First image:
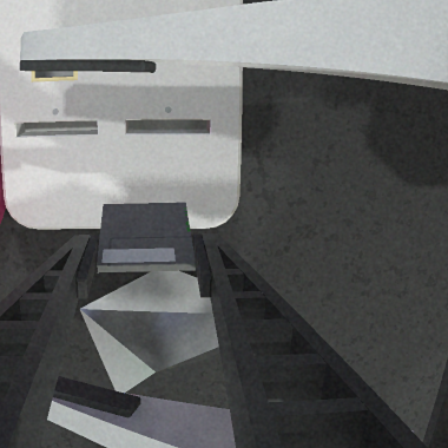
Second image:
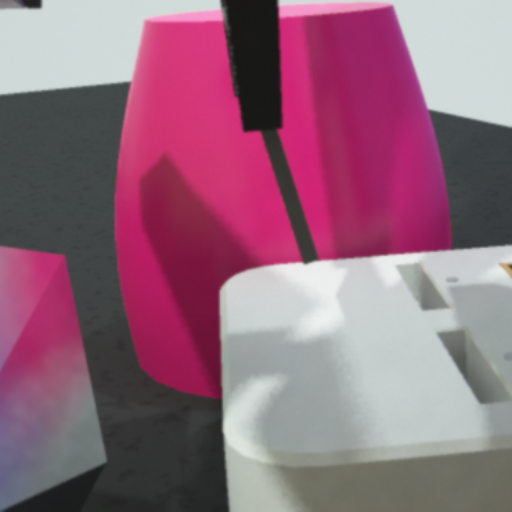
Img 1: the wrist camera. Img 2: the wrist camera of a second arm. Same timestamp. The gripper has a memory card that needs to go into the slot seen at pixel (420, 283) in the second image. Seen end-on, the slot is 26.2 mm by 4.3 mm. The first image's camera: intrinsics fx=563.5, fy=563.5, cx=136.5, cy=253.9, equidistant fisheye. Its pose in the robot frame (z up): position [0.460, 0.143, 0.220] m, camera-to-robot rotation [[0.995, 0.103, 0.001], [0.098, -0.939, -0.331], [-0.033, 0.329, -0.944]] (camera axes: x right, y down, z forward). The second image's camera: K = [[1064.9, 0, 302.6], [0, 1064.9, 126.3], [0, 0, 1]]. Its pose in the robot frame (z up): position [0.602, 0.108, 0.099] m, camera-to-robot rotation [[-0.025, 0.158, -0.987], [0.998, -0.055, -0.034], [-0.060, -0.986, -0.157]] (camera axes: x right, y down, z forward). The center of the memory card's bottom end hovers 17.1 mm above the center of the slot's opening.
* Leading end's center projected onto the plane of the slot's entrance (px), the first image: (145, 192)
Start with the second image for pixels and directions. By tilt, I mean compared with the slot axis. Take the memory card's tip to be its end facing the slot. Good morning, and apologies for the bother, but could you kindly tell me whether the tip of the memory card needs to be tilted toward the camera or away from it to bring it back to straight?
Toward
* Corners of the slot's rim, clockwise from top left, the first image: (15, 123), (97, 120), (97, 134), (16, 136)
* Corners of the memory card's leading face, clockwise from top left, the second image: (287, 216), (300, 211), (319, 260), (303, 265)
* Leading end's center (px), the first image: (144, 206)
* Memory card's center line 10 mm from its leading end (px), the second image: (280, 168)
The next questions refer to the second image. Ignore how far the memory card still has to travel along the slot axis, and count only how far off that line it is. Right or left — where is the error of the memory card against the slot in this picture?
Left
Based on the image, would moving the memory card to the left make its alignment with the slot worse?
Yes
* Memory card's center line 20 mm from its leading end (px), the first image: (145, 242)
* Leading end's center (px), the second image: (302, 236)
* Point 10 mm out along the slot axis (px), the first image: (50, 132)
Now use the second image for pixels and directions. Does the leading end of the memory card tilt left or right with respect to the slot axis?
Right
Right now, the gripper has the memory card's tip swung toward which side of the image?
Right
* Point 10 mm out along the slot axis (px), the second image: (418, 225)
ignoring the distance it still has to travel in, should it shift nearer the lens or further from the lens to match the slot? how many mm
further from the lens, 30.5 mm
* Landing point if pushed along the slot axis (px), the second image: (309, 355)
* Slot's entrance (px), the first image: (56, 128)
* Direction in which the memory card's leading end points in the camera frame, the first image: [0.00, -0.55, 0.84]
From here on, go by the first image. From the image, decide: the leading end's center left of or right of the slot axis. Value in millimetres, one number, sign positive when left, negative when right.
-28.3
